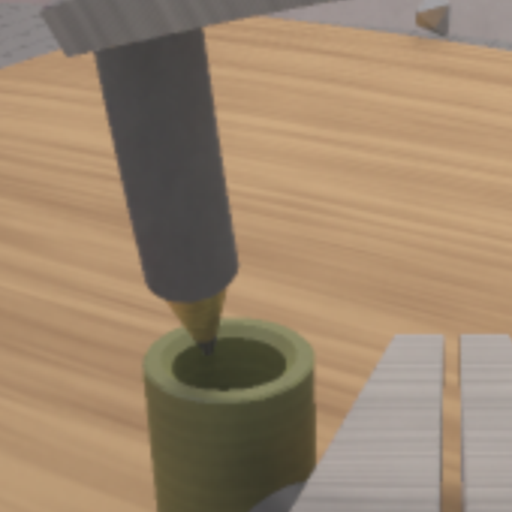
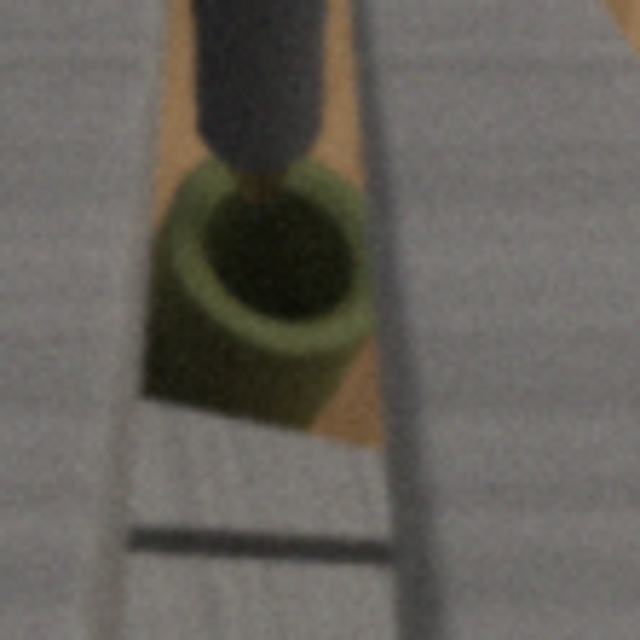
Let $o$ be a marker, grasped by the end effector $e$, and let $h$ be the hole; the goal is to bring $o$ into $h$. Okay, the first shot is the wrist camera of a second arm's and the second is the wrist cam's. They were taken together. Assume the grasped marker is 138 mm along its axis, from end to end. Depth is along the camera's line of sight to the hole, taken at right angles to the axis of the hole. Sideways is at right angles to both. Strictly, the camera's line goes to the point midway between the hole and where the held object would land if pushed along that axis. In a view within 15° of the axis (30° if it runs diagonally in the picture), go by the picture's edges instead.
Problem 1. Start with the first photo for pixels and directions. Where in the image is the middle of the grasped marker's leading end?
x=208, y=352
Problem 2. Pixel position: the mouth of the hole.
x=228, y=355
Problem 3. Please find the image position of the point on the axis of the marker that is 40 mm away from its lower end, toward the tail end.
x=159, y=104
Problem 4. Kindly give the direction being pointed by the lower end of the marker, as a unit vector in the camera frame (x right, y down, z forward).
[-0.01, 0.69, 0.72]
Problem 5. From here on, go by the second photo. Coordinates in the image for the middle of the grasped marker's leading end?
x=259, y=213
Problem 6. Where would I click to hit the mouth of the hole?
x=283, y=243
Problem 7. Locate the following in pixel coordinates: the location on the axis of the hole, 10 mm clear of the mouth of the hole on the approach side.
x=314, y=185
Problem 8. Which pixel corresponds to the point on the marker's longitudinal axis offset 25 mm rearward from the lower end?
x=259, y=51
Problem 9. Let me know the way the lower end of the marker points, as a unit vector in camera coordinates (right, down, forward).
[0.00, 0.73, 0.69]
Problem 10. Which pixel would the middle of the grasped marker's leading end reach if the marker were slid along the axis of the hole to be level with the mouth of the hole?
x=253, y=224
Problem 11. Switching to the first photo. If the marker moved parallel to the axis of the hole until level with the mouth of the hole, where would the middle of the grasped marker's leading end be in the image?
x=209, y=364
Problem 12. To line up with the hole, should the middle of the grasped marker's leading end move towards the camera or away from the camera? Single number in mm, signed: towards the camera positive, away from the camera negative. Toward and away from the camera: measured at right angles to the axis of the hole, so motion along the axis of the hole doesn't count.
-2.2
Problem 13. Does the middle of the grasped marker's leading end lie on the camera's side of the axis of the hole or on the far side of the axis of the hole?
Camera's side
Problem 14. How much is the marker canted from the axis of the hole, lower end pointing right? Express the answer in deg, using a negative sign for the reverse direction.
6
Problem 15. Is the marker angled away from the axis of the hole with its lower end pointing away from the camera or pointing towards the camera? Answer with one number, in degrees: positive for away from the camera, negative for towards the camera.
16
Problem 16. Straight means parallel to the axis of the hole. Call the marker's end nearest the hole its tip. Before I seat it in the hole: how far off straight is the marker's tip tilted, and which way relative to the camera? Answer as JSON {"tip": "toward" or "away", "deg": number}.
{"tip": "away", "deg": 16}
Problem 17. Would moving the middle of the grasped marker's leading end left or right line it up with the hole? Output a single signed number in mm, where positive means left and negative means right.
-2.7
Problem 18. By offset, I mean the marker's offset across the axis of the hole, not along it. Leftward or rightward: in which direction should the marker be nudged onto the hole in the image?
Rightward
